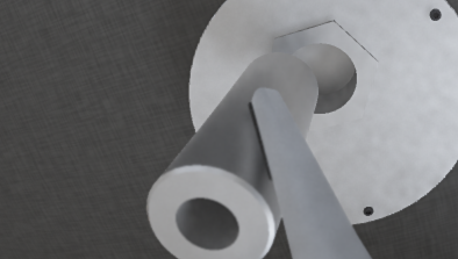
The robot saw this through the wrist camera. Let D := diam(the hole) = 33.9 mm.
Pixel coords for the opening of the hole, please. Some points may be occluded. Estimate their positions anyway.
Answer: [319, 79]
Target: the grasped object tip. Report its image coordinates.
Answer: [278, 90]
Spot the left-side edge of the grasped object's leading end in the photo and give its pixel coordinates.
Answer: [241, 80]
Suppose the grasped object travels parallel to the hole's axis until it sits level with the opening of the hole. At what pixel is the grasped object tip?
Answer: [286, 69]
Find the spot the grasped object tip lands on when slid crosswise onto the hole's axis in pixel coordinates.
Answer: [315, 102]
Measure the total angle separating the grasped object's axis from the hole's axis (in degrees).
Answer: 2.9°
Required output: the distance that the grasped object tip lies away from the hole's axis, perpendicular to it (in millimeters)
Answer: 15.7 mm
